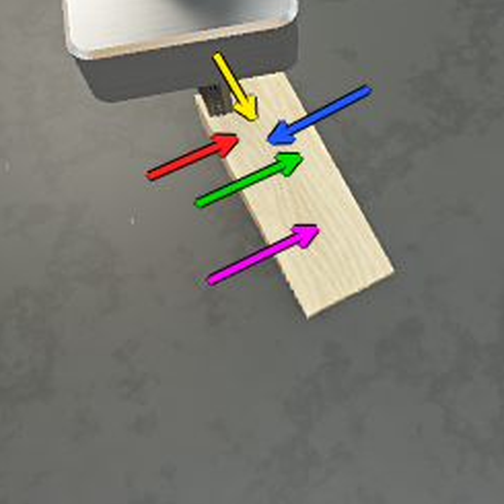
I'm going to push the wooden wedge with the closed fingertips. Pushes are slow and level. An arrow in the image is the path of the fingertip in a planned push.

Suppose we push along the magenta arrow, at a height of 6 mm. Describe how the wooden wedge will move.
It slides, and turns counterclockwise by about 25° (seen from above).

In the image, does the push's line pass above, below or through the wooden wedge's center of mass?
Below it

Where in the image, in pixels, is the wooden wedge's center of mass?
[277, 161]
